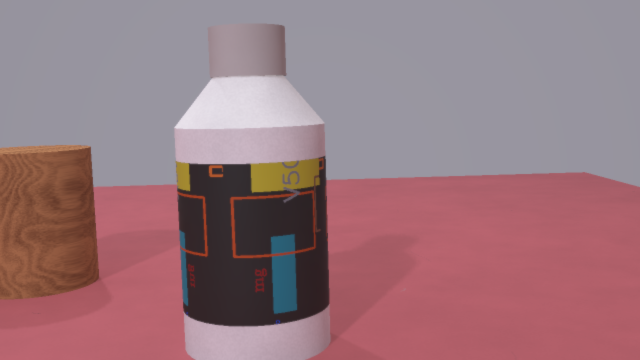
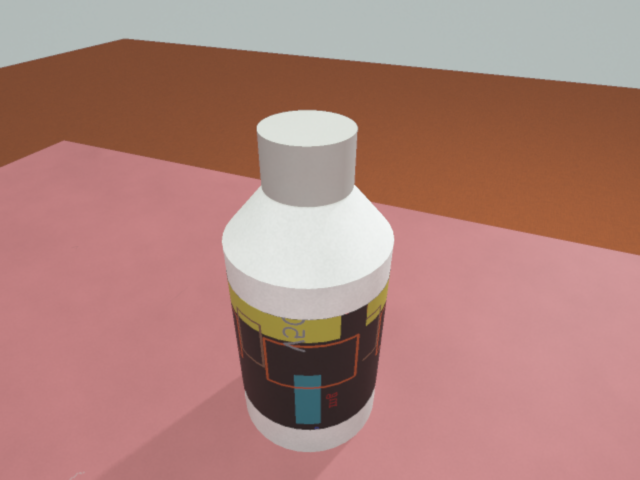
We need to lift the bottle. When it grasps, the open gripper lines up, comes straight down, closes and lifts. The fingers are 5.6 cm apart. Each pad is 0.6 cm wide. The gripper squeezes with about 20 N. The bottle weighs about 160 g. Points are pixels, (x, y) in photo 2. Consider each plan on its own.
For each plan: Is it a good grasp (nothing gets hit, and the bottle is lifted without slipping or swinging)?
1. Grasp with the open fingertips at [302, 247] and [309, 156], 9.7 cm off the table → Yes
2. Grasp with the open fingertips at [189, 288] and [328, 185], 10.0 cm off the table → No
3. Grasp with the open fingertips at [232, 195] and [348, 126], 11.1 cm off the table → Yes
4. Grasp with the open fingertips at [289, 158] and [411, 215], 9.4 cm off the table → No
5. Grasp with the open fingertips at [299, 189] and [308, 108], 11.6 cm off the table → Yes
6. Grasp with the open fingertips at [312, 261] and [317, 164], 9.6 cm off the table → Yes
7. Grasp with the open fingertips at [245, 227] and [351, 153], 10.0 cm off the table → Yes
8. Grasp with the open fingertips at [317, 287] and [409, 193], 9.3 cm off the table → No
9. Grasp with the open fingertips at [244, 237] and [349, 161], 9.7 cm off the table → Yes
